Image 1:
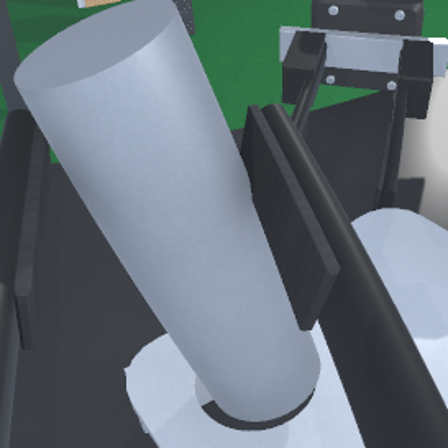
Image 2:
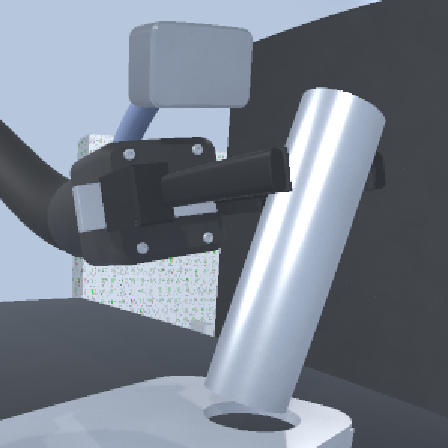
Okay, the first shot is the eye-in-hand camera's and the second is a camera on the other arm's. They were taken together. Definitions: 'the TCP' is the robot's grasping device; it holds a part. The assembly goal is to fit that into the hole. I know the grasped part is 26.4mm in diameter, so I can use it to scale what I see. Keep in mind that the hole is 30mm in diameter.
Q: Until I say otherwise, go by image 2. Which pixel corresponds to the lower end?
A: [245, 397]
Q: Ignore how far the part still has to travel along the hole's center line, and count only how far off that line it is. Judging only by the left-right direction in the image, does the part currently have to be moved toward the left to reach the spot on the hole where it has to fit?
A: No
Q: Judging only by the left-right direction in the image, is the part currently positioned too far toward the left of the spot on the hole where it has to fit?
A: Yes
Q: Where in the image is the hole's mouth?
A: [252, 415]
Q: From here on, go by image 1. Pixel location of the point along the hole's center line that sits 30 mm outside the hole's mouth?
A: [258, 314]
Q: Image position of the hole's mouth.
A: [256, 380]
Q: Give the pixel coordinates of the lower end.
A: [265, 374]
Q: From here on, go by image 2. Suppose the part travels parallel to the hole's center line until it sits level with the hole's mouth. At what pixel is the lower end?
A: [243, 414]
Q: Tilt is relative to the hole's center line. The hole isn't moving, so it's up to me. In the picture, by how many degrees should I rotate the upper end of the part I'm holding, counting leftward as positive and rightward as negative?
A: 14°
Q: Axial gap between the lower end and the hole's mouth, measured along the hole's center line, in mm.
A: 5.3 mm
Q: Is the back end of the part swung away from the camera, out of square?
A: Yes
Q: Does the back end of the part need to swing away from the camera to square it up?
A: No
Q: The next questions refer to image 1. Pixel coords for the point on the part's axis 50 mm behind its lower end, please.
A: [199, 249]
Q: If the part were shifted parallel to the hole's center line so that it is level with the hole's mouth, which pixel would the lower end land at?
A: [264, 384]
